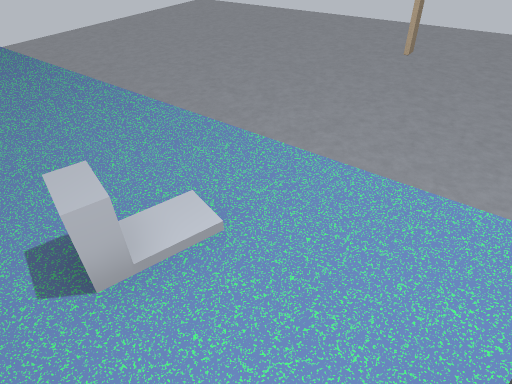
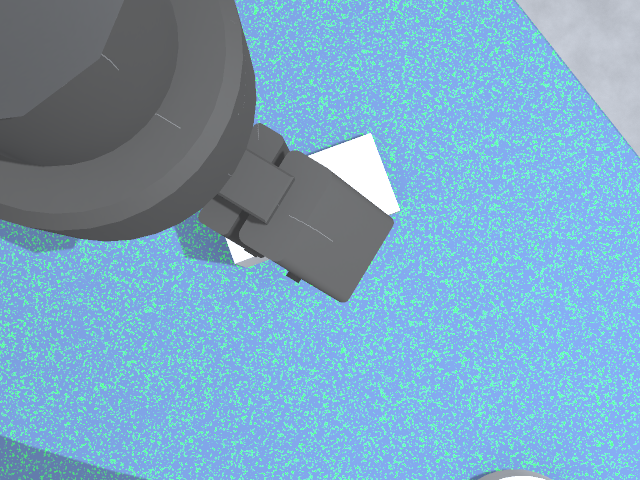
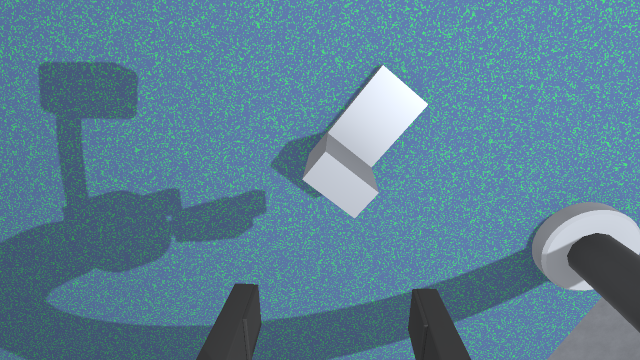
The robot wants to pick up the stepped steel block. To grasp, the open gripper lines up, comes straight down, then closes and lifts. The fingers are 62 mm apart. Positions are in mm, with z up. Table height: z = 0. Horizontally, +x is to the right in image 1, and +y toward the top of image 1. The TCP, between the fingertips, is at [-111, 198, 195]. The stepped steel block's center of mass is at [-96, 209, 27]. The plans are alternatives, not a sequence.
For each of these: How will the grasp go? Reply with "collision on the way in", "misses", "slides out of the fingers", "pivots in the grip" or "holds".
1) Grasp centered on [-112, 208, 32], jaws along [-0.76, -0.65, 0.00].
holds
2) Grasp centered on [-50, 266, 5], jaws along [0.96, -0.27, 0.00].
slides out of the fingers
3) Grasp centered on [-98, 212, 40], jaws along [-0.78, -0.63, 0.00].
holds
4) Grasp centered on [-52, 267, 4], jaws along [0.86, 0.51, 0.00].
collision on the way in
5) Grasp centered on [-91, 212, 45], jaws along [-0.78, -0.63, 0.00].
collision on the way in
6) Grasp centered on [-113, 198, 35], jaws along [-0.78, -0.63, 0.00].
holds
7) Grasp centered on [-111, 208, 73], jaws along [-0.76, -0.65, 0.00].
misses
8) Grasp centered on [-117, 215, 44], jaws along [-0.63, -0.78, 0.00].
pivots in the grip
